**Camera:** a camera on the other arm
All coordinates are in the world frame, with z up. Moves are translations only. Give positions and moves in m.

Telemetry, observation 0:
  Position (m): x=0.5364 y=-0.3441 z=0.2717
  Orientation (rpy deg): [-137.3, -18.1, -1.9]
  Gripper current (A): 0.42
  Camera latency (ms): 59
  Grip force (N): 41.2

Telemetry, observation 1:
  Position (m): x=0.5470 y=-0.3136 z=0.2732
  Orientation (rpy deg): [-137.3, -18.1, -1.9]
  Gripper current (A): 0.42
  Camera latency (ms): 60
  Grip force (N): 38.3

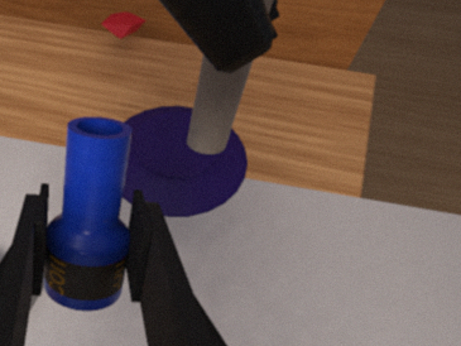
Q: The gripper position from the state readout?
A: x=0.5470 y=-0.3136 z=0.2732
